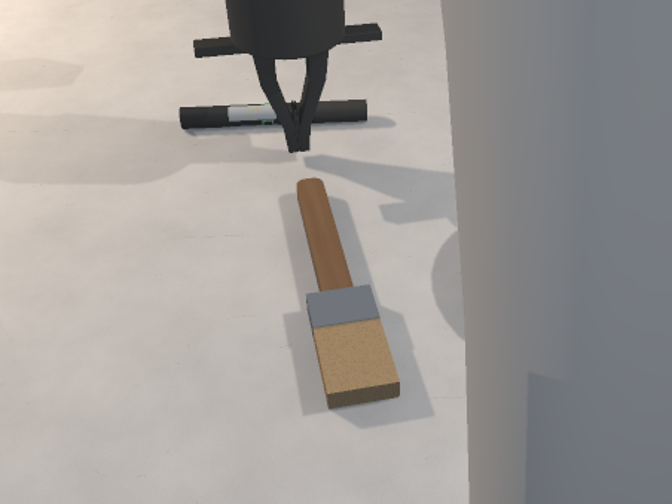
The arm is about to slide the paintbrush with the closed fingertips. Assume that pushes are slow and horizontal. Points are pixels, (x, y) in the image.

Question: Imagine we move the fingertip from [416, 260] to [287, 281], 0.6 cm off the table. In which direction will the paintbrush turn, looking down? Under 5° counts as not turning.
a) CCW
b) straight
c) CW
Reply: a
